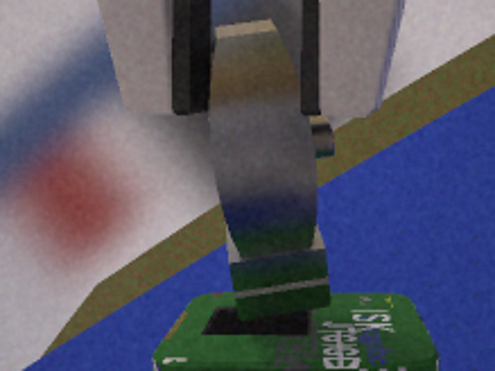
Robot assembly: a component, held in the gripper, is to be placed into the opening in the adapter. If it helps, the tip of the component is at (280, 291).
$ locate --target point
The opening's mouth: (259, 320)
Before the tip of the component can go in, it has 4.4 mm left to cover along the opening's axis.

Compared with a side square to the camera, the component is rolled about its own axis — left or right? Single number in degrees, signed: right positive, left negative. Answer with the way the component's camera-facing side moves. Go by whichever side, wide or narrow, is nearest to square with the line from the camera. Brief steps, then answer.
Across its tip, its midline runs from (239, 298) to (322, 284)
Square to the camera, that would run from (239, 297) to (322, 285)
So it's rolled about 2° right
Answer: 2
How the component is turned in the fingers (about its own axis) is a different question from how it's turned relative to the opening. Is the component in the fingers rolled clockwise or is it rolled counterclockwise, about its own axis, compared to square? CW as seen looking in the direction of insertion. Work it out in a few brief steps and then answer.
Across its tip, its midline runs from (239, 298) to (322, 284)
Square in the fingers, that would run from (240, 291) to (322, 291)
So it's rolled about 18° counterclockwise
Answer: Counterclockwise
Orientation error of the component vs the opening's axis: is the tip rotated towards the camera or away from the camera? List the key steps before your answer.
If it were straight, the component would be seen about 77° from end-on
It's seen about 59° from end-on
Its back end leans 77 - 59 = 18° towards the camera, so its tip points away from the camera
Answer: Away
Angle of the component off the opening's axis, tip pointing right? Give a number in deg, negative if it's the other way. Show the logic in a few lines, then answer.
Tip at (280, 291)
30 mm back along its center line: (250, 71)
If it were straight, that would be at (279, 64)
The difference has a component of 28.5 px left
At about 8.16 px/mm, that's 28.5 / 8.16 = 3.5 mm
Its back end leans asin(3.5 / 30) = 7° that way, so its tip points right
Answer: 7
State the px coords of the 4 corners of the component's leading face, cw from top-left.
(237, 277), (315, 264), (329, 306), (241, 320)
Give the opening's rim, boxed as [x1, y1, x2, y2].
[204, 307, 308, 334]
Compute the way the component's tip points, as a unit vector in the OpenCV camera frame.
[0.09, 0.86, 0.50]
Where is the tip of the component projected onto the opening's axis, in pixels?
(259, 289)
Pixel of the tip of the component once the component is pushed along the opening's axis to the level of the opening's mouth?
(281, 322)
